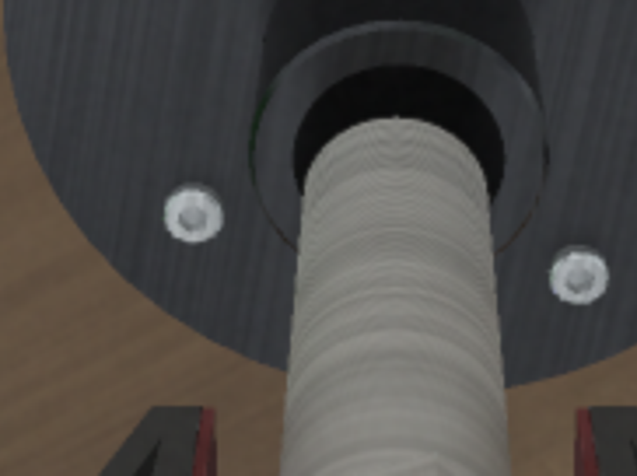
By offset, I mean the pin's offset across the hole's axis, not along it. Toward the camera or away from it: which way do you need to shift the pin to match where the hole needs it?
Toward
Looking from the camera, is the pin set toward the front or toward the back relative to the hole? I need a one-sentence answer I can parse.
It is set toward the back.
